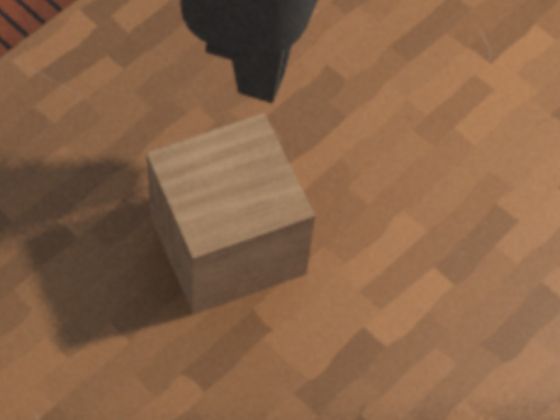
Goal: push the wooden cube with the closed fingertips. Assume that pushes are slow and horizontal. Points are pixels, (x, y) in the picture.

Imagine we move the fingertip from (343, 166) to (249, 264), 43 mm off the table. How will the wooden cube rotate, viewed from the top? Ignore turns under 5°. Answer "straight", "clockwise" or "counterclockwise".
clockwise
